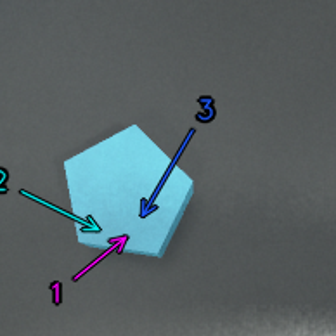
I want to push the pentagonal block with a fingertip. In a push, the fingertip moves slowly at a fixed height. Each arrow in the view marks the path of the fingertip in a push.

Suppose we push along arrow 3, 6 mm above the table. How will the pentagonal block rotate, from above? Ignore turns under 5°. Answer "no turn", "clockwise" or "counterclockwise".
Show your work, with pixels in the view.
The push goes from [192, 130] to [142, 215].
In the view, it goes mostly down.
The center of mass is at [129, 198].
The push's line passes right of the center of mass.
Pushing down, right of the center of mass, turns it clockwise.
Answer: clockwise
